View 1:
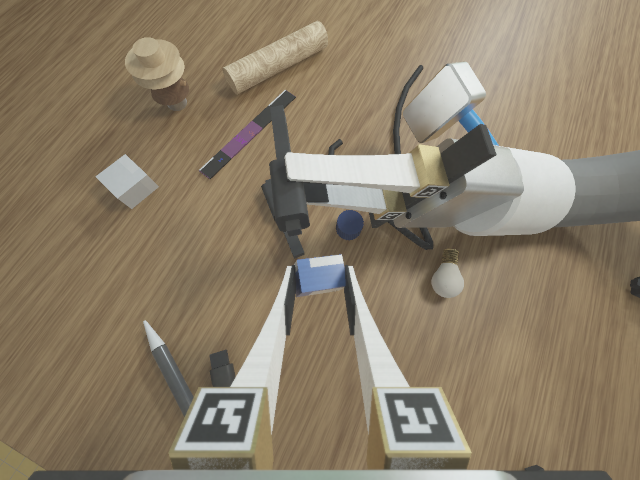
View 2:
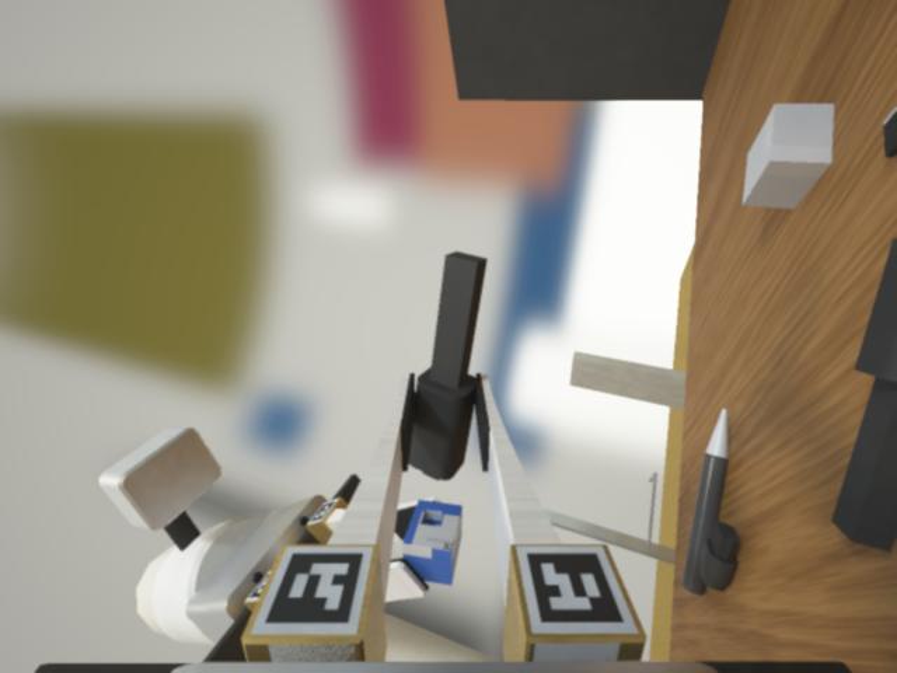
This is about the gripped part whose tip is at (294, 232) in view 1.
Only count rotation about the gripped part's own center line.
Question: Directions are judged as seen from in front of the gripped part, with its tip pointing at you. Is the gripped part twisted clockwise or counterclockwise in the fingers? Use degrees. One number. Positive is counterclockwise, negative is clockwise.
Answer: 27
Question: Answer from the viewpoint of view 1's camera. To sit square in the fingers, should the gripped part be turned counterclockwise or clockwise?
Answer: clockwise
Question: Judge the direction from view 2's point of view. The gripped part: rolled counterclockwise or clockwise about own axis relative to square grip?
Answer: clockwise
